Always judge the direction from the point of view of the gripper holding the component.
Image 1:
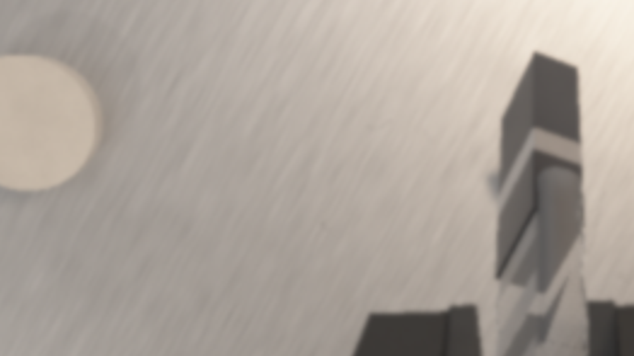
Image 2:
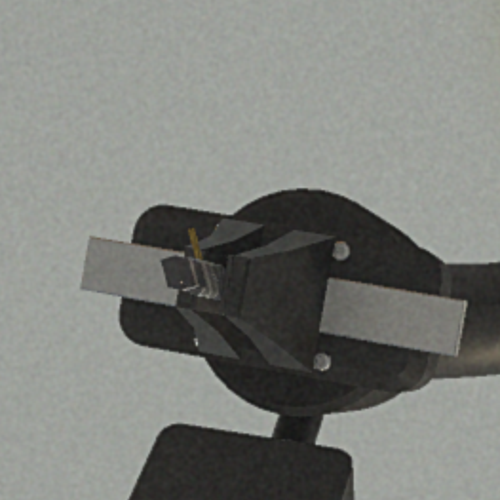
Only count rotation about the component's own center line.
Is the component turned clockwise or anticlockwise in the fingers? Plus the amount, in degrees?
Clockwise, 26°
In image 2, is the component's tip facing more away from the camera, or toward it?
Toward
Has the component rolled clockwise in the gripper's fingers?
Yes
